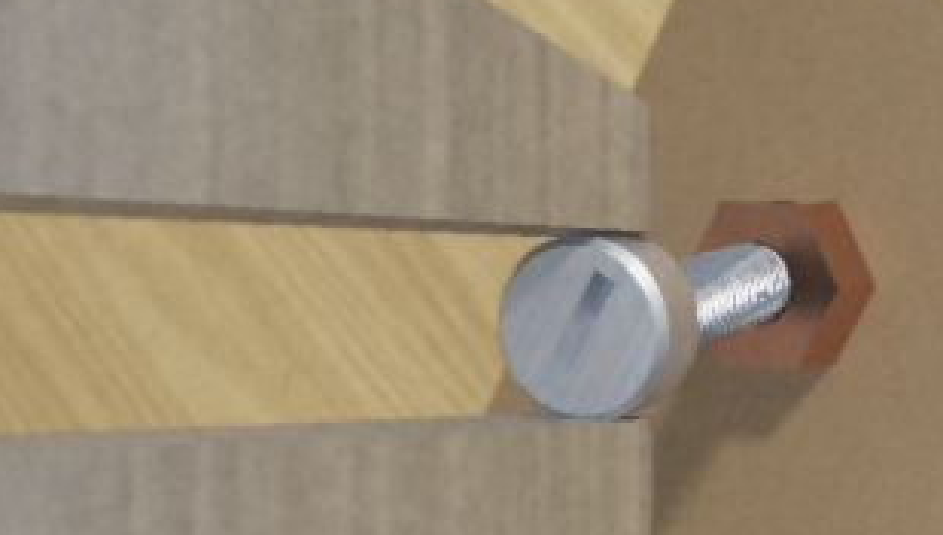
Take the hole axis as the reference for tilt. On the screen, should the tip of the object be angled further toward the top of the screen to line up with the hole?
No
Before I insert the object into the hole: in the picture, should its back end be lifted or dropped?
Lifted
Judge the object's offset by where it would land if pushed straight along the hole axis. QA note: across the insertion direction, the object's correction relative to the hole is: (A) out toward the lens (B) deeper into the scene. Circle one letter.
B
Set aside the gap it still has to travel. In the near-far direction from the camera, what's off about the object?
It's too near the camera.
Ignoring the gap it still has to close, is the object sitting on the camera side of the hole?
Yes
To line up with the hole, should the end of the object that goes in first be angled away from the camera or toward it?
toward
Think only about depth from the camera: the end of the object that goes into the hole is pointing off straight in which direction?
Away from the camera
